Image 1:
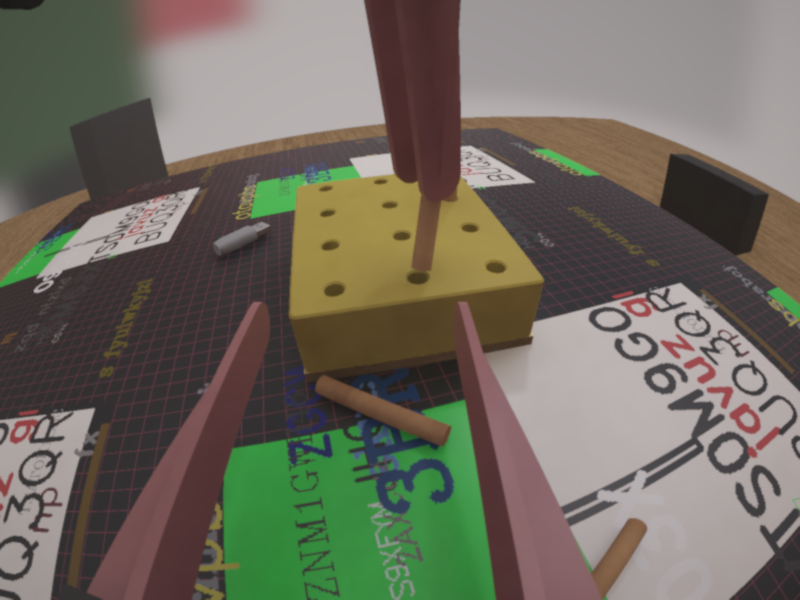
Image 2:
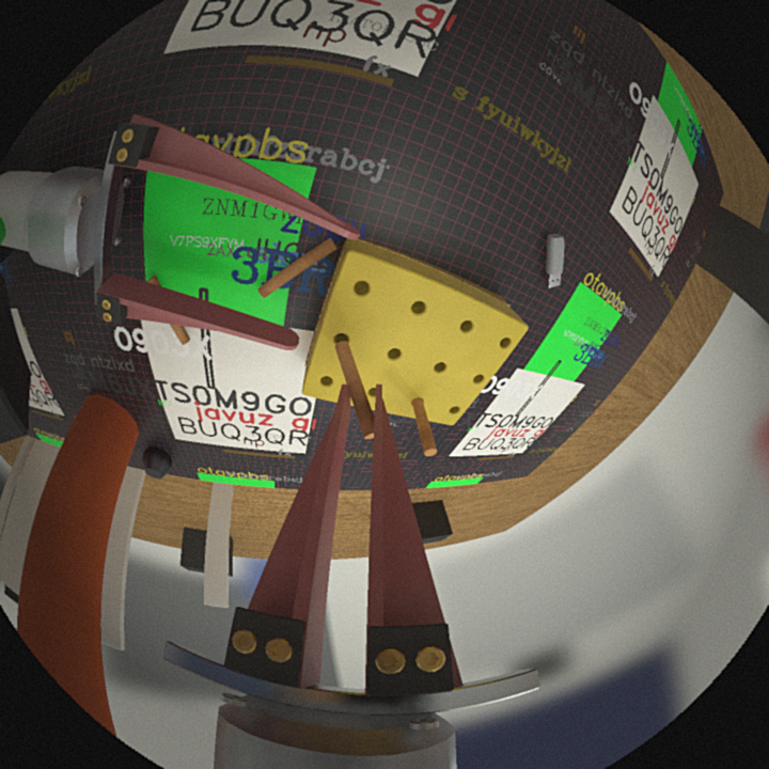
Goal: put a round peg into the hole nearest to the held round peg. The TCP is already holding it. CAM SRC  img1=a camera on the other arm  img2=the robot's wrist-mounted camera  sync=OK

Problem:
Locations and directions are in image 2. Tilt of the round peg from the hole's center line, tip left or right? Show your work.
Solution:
Tip at [341, 345]
50 mm back along its center line: [371, 431]
If it were straight, that would be at [340, 416]
The difference has a component of 32.1 px right
At about 2.33 px/mm, that's 32.1 / 2.33 = 13.8 mm
Its rear end leans asin(13.8 / 50) = 16° that way, so its tip points left
So: left
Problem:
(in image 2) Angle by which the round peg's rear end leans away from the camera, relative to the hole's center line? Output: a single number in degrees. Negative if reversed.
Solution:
19
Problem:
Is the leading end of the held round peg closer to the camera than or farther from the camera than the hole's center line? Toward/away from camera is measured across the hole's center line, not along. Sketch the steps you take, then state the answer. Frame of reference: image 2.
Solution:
Image 2: tip at [341, 345], hole at [341, 340]
Image 1: tip at [421, 268], hole at [417, 276]
Let g be the gap along the axis, d the offset away from image 2's camera, and s the offset to the right in image 2
s ≈ 0.2 mm
In image 2 it looks 3.0 mm out along the axis: 0.54 g + 0.84 d = 3.0
In image 1 it looks 3.0 mm out along the axis: 0.8 g + 0.29 d + 0.52 s = 3.0
Solving: g = 3.0 mm, d = 1.6 mm
So: farther
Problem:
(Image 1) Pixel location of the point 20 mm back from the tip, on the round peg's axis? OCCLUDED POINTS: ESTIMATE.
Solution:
[428, 215]
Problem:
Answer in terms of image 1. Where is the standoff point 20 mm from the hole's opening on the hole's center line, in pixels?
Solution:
[417, 230]
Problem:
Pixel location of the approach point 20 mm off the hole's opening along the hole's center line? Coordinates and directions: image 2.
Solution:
[340, 362]
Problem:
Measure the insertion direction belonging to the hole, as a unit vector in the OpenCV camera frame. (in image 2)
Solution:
[-0.11, -0.67, 0.74]
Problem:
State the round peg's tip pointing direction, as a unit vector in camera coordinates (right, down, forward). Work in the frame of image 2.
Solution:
[-0.33, -0.85, 0.41]
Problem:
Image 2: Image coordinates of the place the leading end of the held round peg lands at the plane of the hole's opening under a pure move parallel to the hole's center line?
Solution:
[341, 342]
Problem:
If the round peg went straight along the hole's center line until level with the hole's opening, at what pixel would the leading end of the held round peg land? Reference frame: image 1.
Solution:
[421, 275]
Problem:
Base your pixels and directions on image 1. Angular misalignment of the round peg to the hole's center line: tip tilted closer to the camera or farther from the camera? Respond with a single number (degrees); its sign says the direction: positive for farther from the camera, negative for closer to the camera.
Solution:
-23
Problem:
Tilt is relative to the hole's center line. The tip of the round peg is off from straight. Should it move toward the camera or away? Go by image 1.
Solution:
away
